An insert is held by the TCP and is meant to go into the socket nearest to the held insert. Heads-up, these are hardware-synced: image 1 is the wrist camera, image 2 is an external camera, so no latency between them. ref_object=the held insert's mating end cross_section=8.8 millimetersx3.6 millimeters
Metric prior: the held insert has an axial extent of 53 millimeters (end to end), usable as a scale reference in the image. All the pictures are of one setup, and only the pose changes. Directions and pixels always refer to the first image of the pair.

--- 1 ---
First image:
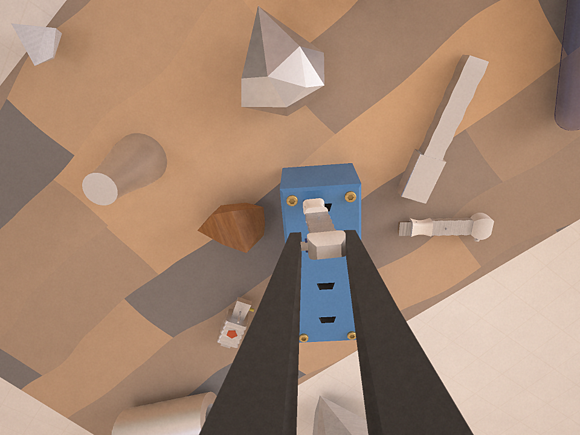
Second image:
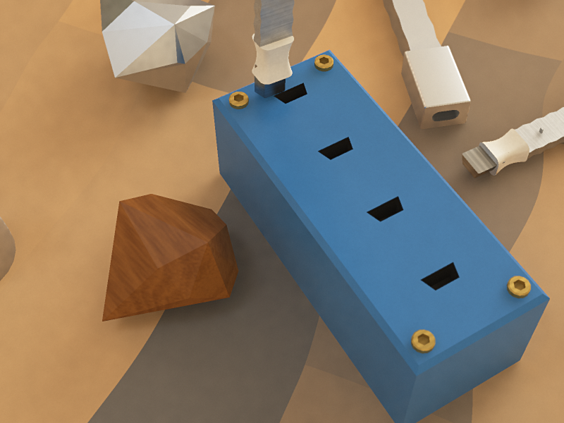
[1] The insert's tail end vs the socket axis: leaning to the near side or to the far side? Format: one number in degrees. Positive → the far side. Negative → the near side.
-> -3
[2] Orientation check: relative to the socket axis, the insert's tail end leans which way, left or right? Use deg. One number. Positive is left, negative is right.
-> -5
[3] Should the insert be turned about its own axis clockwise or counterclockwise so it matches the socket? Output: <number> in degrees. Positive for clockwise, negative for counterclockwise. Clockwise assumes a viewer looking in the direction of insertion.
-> 0
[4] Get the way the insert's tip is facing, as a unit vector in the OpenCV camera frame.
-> [-0.06, -0.37, 0.93]
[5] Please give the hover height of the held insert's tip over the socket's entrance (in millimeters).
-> 0.6 mm

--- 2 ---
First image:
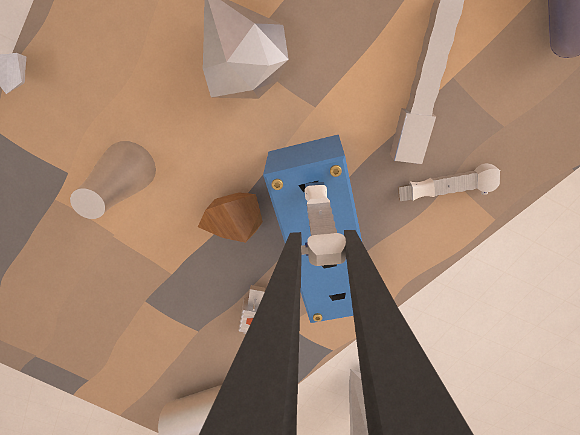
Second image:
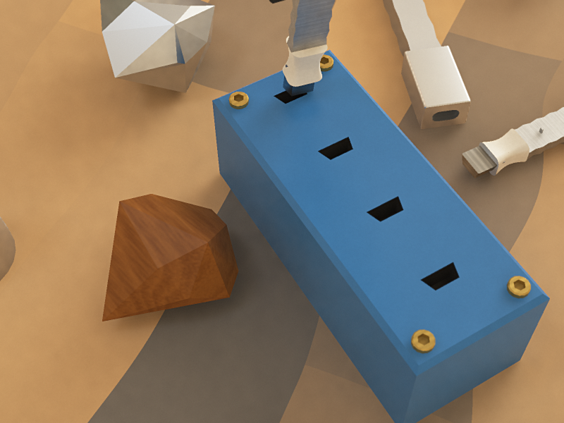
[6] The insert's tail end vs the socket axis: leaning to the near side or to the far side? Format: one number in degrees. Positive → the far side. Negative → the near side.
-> 5
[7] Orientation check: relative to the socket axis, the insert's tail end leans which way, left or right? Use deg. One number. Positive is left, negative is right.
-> -3
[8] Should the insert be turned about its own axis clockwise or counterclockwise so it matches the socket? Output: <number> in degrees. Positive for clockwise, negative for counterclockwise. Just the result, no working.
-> -10
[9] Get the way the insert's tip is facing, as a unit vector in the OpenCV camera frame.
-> [-0.05, -0.56, 0.83]
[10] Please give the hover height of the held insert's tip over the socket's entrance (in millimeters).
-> 0.5 mm

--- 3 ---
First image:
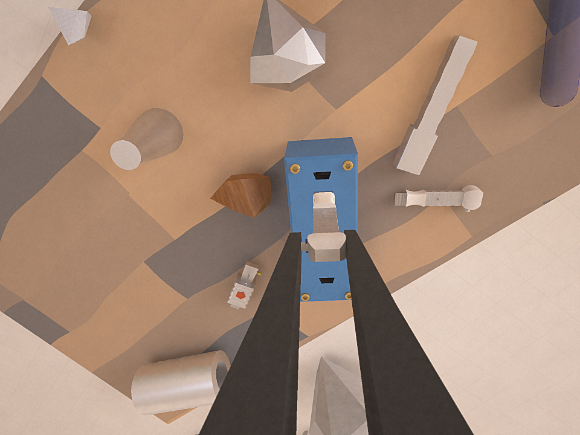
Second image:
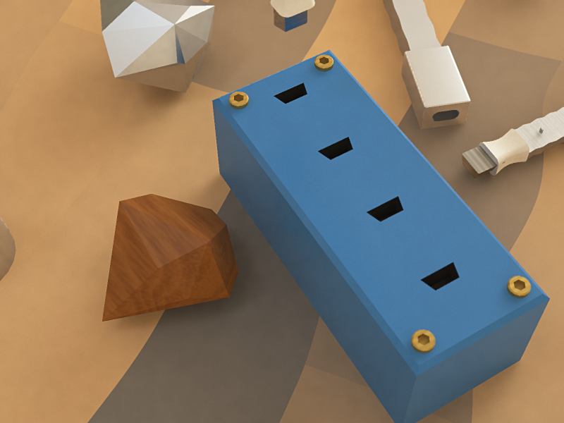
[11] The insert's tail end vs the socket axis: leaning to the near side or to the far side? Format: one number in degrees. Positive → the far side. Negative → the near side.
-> 0
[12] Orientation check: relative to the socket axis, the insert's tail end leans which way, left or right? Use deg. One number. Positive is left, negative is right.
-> 0
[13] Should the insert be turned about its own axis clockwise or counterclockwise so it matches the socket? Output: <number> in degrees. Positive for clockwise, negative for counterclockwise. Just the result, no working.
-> 0
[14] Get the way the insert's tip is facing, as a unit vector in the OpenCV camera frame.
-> [0.05, -0.46, 0.89]
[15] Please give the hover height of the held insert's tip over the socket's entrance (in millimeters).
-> 25.7 mm

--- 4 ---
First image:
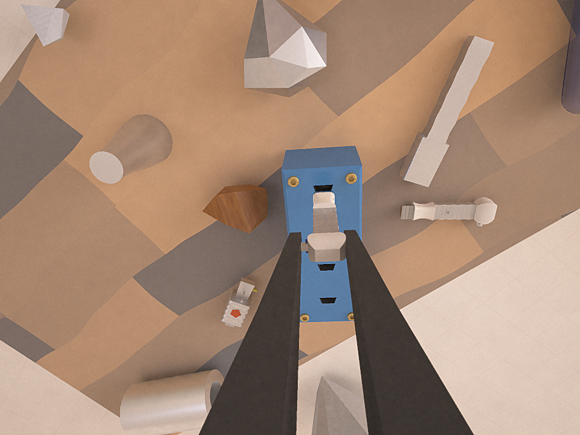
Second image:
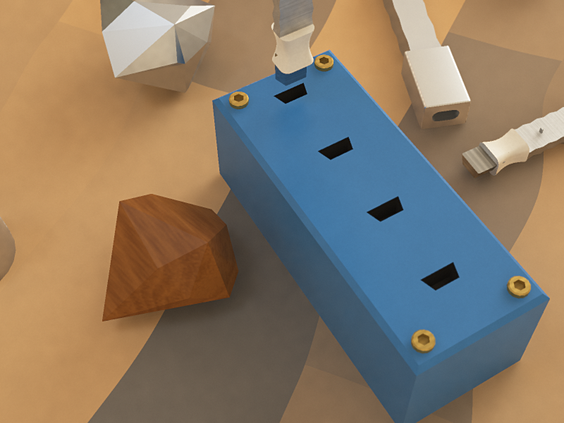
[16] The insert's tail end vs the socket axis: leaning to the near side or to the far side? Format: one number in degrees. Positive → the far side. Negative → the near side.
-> 0
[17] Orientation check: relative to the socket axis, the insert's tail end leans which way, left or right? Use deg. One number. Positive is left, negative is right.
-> 0
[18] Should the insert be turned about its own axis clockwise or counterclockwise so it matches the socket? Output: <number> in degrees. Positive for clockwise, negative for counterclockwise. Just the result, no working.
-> 0
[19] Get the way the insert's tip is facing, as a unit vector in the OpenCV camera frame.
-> [0.05, -0.46, 0.89]
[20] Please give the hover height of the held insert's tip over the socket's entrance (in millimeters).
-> 6.5 mm
